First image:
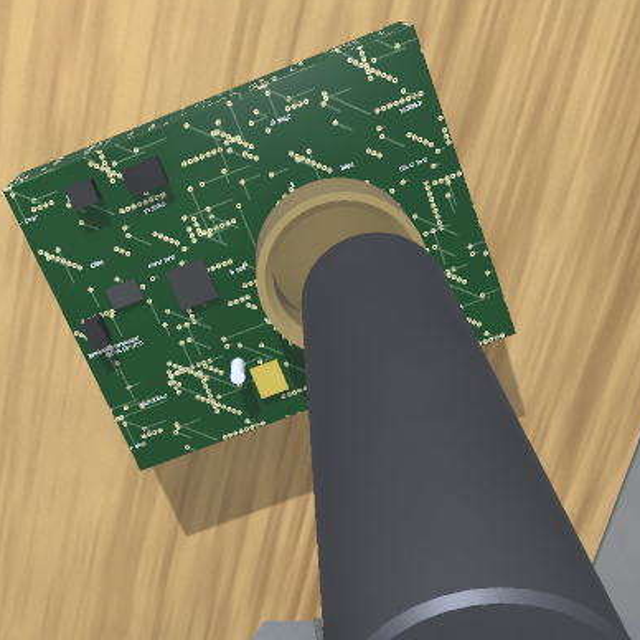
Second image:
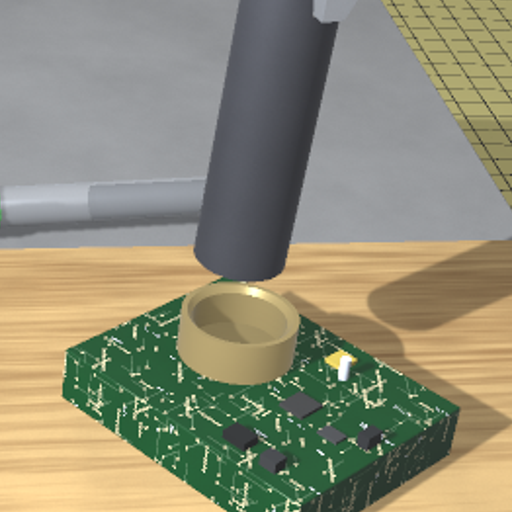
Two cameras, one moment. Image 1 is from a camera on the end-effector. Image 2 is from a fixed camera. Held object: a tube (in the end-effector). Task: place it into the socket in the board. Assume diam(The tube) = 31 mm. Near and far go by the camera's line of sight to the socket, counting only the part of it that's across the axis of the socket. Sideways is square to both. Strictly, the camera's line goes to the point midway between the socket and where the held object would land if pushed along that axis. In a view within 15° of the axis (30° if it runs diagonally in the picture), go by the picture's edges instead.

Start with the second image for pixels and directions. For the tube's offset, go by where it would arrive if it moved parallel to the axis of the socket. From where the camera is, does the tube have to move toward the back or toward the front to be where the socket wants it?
front

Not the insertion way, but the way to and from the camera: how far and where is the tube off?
3.4 mm too far from the camera

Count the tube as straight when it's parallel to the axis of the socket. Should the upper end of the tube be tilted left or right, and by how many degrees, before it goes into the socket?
Left, 3 degrees

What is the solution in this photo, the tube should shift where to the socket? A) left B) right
B

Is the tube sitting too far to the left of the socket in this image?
Yes

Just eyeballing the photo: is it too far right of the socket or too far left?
It's too far left.
